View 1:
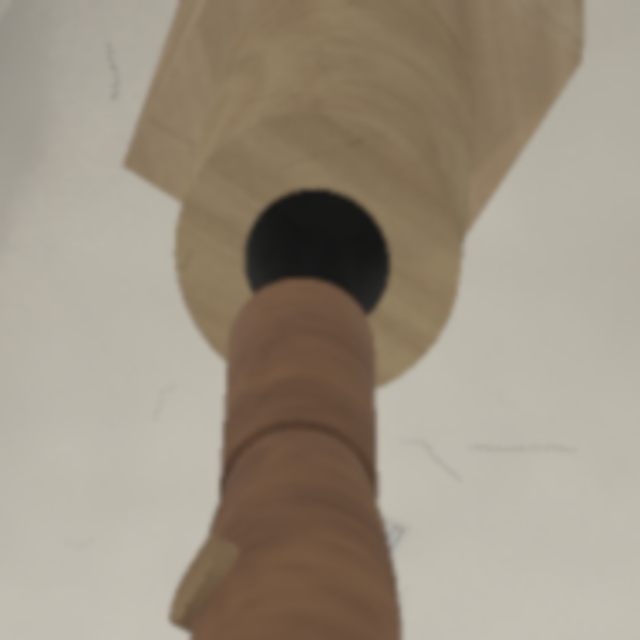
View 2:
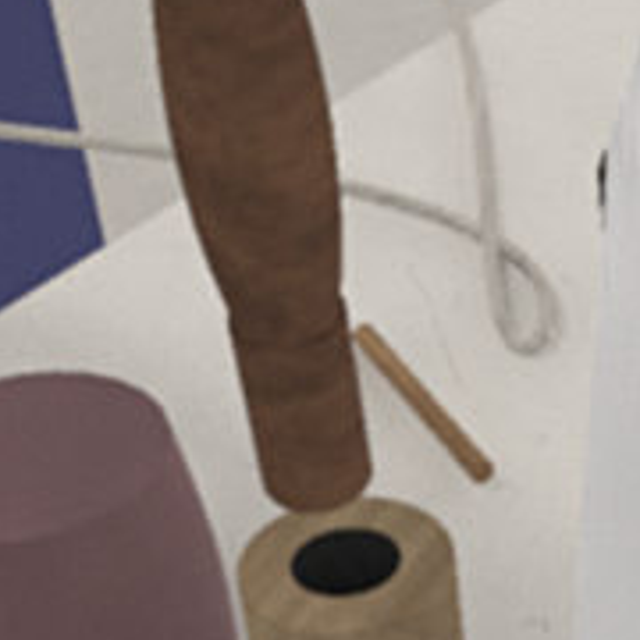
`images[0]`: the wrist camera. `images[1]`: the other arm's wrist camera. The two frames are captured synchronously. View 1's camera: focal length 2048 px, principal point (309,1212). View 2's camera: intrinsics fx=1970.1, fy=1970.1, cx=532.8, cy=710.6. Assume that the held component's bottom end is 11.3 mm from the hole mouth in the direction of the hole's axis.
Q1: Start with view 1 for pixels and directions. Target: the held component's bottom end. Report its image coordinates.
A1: (301,347)
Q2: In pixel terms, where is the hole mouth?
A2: (317,263)
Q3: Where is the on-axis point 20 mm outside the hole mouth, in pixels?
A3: (293,382)
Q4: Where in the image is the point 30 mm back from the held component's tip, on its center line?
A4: (297,559)
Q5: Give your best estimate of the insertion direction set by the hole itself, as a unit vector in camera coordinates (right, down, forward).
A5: [0.09, -0.76, 0.64]
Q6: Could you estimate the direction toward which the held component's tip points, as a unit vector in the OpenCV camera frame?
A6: [0.01, -0.78, 0.63]
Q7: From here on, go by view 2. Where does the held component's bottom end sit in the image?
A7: (318,478)
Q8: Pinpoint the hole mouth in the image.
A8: (345,561)
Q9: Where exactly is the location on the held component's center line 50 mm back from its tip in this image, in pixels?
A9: (236,48)
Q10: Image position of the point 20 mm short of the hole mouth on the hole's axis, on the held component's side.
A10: (322,410)
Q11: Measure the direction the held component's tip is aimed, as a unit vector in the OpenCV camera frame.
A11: [0.07, 0.67, 0.74]
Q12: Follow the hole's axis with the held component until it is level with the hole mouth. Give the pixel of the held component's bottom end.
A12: (331,561)
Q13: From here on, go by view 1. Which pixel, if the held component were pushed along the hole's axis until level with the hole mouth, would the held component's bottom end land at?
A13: (313,282)
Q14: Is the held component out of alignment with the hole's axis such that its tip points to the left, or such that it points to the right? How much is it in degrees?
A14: left, 5 degrees
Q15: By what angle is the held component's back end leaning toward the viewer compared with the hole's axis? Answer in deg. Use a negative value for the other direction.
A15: 0
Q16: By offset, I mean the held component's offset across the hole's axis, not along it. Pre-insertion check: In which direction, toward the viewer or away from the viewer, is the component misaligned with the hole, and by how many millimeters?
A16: Away from the viewer, 2 mm
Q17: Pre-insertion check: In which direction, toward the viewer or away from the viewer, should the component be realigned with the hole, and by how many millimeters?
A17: Toward the viewer, 2 mm
